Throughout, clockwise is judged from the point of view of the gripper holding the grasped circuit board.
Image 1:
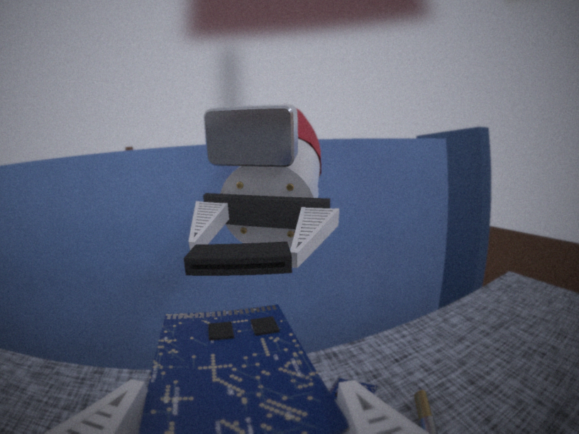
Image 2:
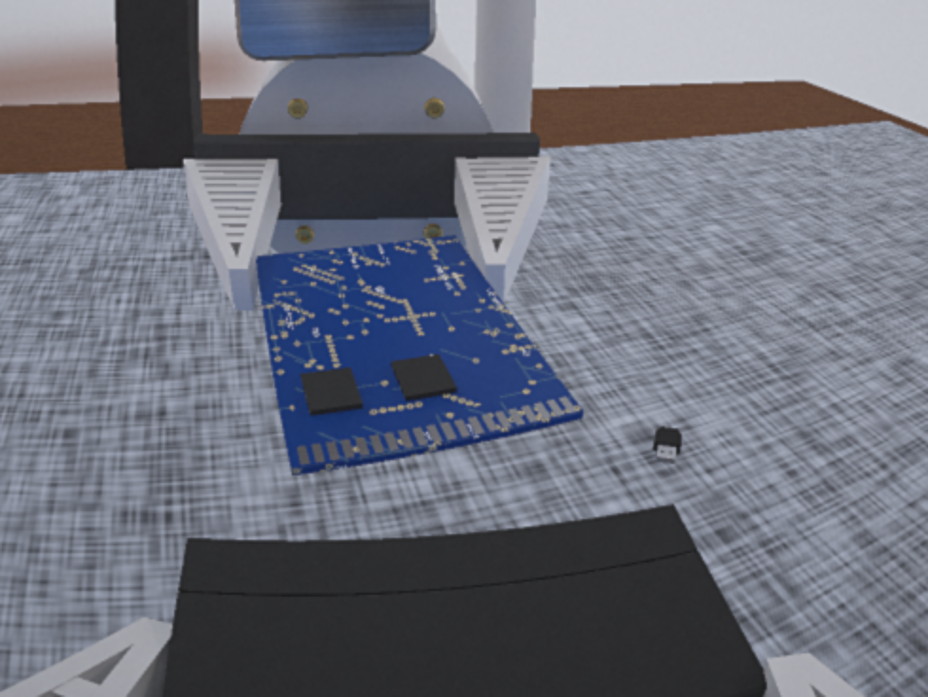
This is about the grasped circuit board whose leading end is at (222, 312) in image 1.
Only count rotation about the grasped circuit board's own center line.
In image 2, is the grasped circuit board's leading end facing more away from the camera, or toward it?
Toward
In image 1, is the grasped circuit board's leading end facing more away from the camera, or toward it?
Away
